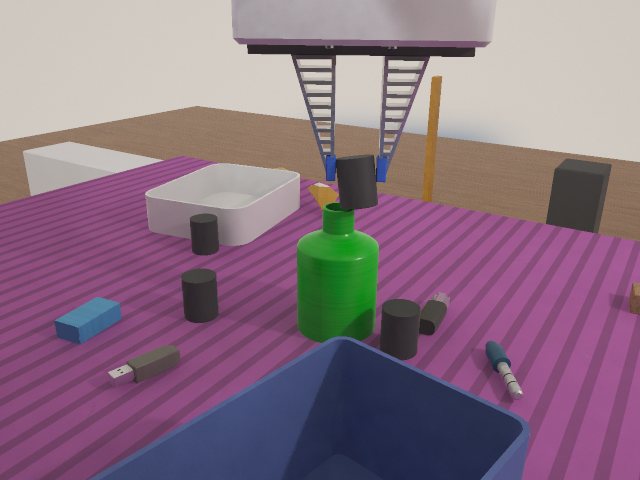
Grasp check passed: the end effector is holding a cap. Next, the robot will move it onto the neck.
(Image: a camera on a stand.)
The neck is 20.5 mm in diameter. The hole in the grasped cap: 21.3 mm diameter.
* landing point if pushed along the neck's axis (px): (359,209)
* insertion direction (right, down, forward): [-0.01, 0.93, 0.37]
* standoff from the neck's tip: 2.5 mm
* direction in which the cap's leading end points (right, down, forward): [0.11, 0.97, 0.21]
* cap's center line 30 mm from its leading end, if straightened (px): (360,159)

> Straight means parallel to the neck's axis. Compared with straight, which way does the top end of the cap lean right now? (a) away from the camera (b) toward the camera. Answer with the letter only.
a
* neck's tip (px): (338,206)

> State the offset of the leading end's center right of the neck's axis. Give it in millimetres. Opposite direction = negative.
12.9

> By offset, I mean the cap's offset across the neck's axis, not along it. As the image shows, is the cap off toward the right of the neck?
Yes
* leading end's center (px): (359,206)
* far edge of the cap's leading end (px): (359,203)
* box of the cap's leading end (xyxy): [340, 202, 378, 209]
